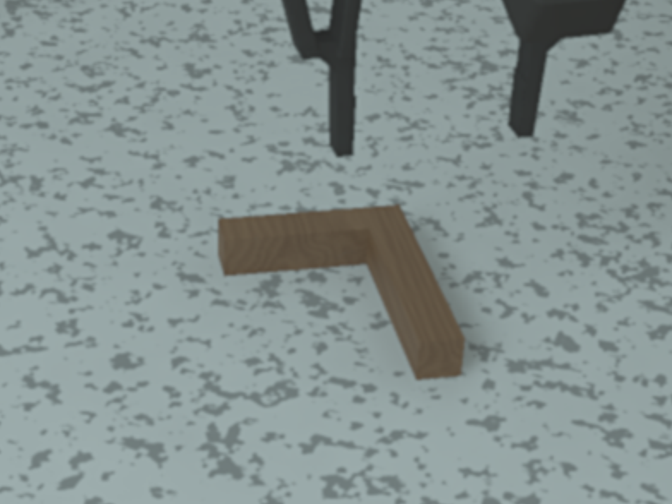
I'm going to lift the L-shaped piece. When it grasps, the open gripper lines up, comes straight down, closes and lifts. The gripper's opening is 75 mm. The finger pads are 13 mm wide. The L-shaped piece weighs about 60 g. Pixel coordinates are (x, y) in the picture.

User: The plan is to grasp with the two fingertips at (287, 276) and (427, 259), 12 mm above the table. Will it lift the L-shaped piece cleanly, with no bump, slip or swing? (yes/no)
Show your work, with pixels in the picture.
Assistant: Way in: clear.
The fingers overlap it by 10 mm from their tips.
Width at the pads: 22 mm
Once gripped, the pads press on it head-on.
Weight: about 60 g
Center of mass: (362, 269), 18 mm horizontally from the middle of where it's gripped
The pads can hold that.
Answer: yes
